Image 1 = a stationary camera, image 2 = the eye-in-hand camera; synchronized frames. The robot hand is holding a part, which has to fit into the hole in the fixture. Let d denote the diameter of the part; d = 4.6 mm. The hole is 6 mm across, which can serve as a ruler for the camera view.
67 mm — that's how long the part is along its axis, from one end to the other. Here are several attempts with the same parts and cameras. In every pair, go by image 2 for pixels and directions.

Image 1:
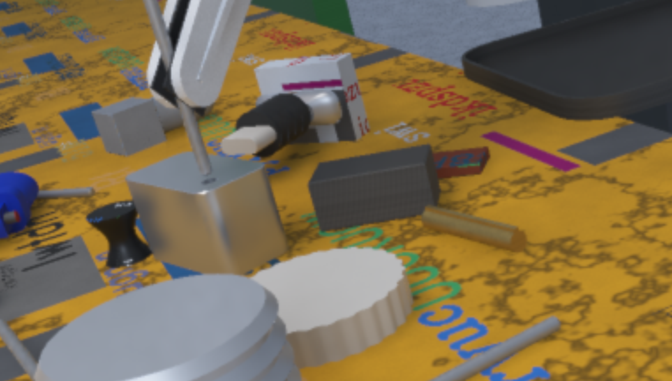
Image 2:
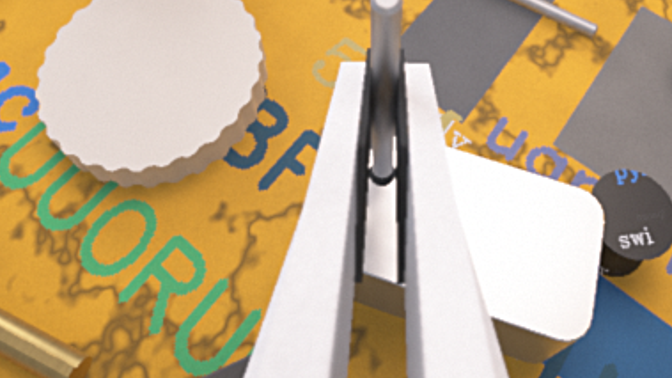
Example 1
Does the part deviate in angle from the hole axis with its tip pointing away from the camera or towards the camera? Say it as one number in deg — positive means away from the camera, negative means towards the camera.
0

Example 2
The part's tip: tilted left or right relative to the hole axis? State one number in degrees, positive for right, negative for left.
0

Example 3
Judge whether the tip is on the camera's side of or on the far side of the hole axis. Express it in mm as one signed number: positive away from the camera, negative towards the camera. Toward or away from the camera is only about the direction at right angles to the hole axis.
0.0
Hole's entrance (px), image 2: (382, 172)

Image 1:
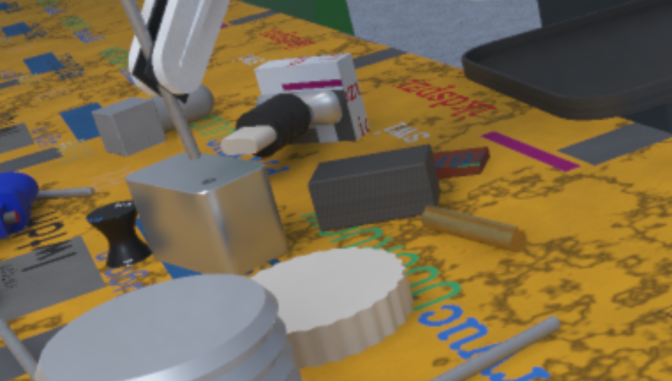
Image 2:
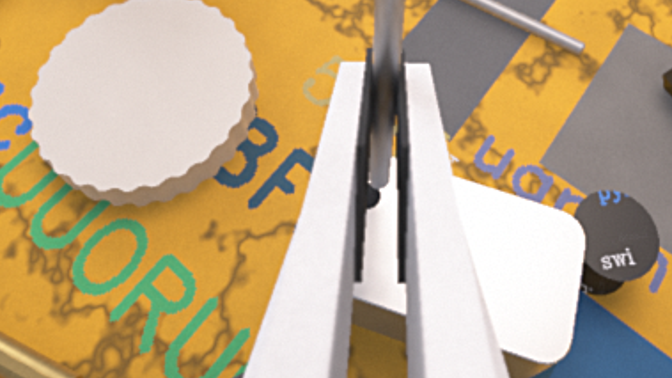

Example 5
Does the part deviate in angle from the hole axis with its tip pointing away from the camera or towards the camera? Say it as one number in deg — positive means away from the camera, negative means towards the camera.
-6

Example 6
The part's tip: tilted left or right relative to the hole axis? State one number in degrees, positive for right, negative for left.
-1

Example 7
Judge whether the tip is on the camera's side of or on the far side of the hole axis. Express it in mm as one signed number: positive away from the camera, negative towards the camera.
0.3
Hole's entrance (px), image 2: (368, 195)

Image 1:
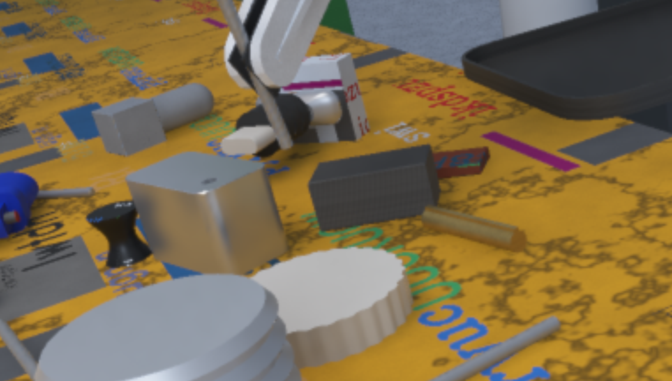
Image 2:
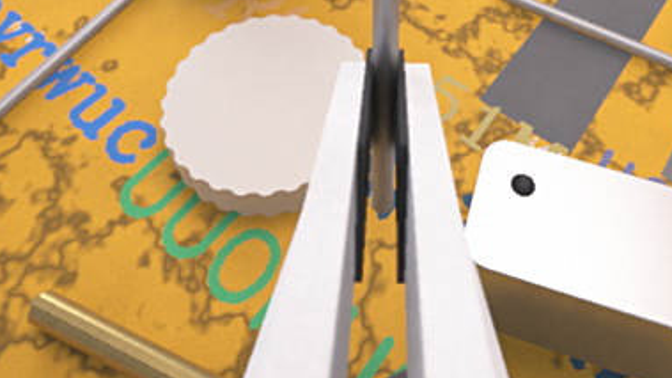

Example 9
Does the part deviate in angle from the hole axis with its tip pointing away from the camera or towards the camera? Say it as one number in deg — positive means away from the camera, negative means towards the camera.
-10

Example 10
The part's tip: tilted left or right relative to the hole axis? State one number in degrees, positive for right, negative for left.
2

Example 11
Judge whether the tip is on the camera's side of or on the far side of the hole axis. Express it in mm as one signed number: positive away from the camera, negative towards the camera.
-16.5
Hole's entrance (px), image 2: (523, 185)

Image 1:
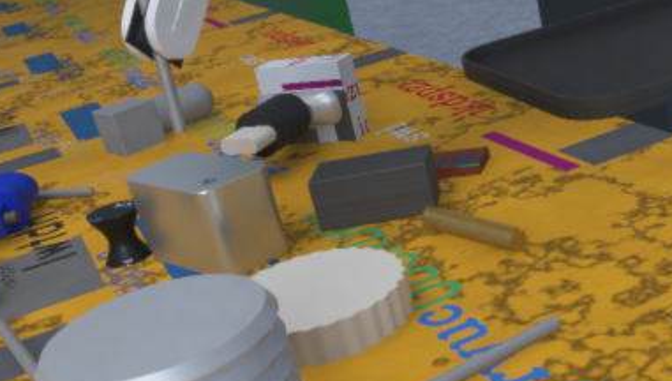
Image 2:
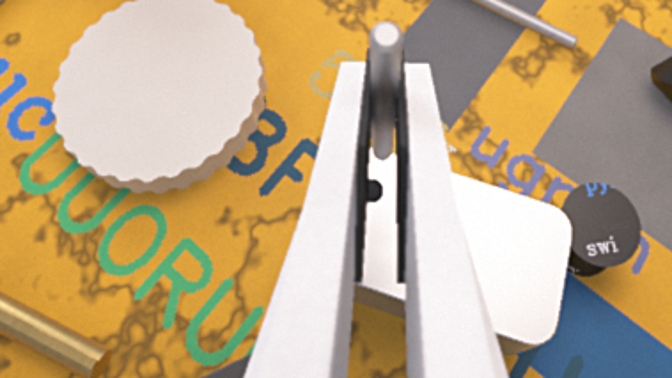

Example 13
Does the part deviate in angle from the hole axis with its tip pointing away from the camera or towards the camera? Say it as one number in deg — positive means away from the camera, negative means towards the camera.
4

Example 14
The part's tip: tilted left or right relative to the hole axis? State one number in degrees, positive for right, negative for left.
0

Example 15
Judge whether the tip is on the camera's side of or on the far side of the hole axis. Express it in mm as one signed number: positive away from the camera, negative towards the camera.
3.3
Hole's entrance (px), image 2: (371, 190)
